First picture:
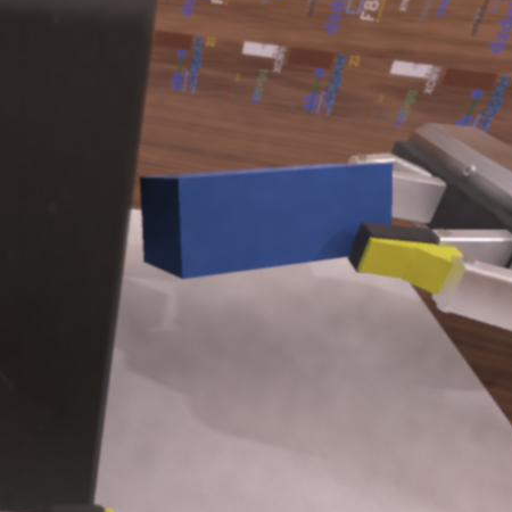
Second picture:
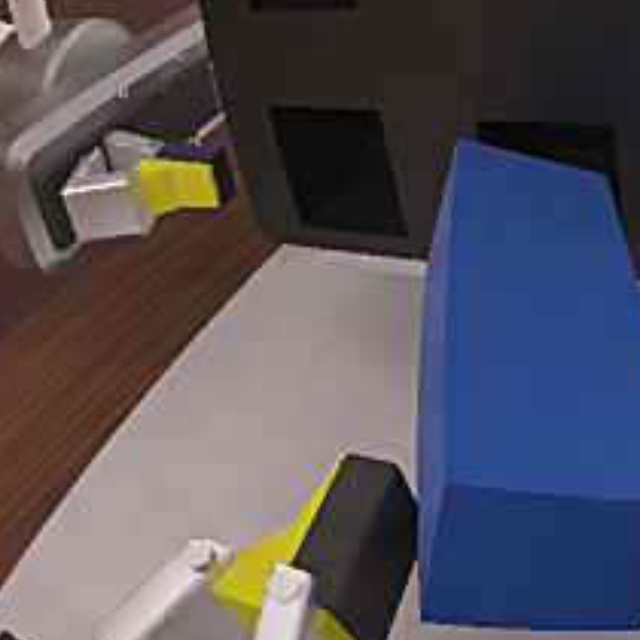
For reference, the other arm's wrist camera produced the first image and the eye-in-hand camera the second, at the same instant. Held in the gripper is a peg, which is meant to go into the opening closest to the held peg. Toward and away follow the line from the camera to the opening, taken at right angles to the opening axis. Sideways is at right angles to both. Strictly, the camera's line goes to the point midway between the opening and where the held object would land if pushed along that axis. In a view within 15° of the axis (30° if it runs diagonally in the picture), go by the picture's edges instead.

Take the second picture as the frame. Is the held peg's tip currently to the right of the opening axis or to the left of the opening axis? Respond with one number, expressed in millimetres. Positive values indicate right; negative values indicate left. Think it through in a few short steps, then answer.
Tip at (513, 222), opening at (550, 187)
Gap along the axis ≈ 15.0 mm
Pushed straight in, it lands at (534, 186)
Its miss has a component of 14.7 px left
Scale that way ≈ 4.33 px/mm
Offset = 14.7 / 4.33 = 3.4 mm
=> -3.4

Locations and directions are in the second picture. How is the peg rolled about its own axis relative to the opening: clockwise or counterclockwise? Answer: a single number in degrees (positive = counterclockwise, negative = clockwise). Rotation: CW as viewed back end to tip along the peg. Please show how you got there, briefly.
Across its tip, its midline runs from (440, 205) to (583, 238)
Matched to the opening, that would run from (440, 232) to (586, 212)
So it's rolled about 24° clockwise
=> -24

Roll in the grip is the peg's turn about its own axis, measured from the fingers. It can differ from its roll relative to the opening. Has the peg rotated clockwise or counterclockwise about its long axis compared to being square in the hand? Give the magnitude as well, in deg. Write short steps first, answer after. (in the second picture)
Across its tip, its midline runs from (440, 205) to (583, 238)
Square in the fingers, that would run from (440, 232) to (586, 212)
So it's rolled about 23° clockwise
=> 23 degrees clockwise

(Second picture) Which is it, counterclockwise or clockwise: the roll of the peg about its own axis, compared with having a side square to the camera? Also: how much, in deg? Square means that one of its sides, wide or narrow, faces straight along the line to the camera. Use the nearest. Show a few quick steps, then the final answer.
Across its tip, its midline runs from (440, 205) to (583, 238)
Square to the camera, that would run from (439, 225) to (587, 219)
So it's rolled about 18° clockwise
=> 18 degrees clockwise
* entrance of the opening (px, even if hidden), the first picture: (116, 214)
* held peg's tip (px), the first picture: (159, 224)
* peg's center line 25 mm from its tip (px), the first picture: (222, 217)
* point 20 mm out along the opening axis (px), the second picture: (523, 237)
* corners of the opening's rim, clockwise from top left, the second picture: (474, 119), (614, 125), (625, 251), (496, 242)
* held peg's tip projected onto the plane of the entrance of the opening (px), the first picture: (116, 219)
